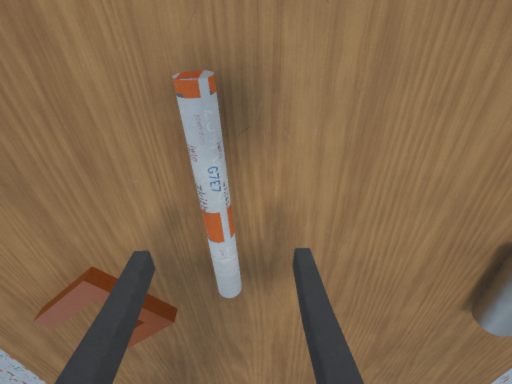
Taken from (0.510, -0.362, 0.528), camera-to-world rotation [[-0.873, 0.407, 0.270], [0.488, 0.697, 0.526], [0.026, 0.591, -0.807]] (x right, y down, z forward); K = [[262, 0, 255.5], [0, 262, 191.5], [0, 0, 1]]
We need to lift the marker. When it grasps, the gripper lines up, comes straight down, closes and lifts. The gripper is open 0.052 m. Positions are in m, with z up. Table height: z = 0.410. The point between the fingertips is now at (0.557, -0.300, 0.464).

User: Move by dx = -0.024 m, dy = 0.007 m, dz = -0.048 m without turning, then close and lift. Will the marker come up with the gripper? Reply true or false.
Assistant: false

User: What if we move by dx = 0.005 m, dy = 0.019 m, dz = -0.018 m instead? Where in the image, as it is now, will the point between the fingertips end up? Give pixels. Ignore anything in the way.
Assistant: (239, 255)

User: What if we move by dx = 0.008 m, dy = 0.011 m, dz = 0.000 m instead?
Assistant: (222, 280)

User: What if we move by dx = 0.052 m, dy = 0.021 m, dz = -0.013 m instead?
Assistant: (162, 297)

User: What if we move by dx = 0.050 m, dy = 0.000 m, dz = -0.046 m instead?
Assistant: (155, 224)

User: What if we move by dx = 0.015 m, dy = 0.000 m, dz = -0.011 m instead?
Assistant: (196, 249)

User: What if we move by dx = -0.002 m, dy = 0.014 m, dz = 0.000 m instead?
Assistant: (248, 276)

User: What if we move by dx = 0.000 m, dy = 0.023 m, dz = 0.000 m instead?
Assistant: (253, 290)
